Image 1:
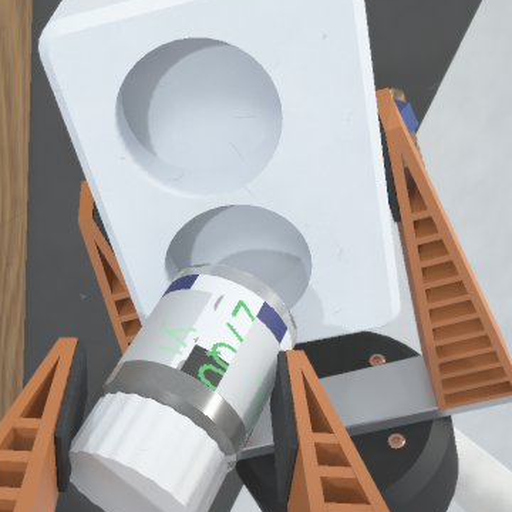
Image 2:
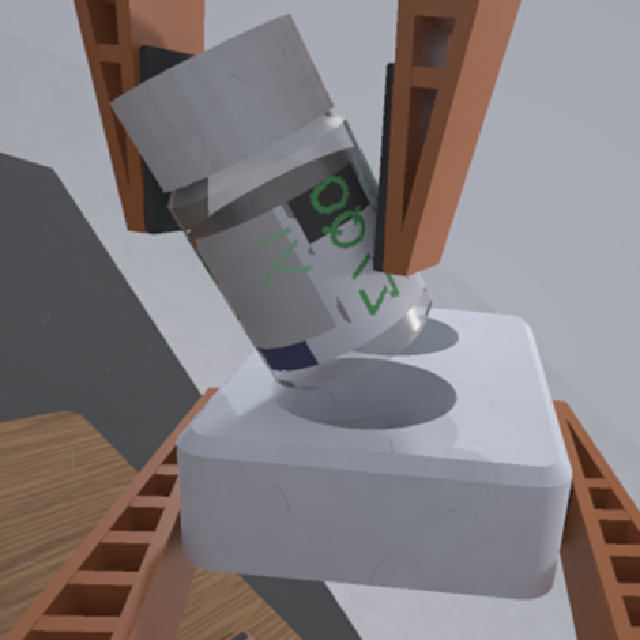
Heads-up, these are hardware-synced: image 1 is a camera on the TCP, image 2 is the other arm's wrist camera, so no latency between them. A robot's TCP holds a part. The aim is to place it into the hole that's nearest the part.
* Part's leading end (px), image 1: [236, 307]
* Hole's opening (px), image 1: [237, 270]
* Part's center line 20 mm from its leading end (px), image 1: [192, 384]
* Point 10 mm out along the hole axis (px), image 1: [239, 298]
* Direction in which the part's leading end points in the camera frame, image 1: [0.43, -0.72, 0.55]
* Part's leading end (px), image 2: [357, 345]
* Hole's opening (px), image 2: [364, 389]
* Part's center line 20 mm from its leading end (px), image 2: [295, 230]
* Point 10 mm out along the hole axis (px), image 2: [367, 331]
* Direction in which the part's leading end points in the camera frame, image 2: [0.40, 0.80, 0.44]
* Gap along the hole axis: 8.6 mm
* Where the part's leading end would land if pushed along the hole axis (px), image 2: [355, 396]
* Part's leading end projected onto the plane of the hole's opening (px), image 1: [236, 283]
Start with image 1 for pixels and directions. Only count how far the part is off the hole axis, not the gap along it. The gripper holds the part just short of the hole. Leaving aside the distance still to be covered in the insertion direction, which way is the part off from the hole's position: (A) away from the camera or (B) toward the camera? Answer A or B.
A
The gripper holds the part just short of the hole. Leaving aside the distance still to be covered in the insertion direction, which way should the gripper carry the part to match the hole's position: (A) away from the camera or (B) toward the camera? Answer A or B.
B
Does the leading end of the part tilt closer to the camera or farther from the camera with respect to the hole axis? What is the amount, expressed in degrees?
14 degrees closer
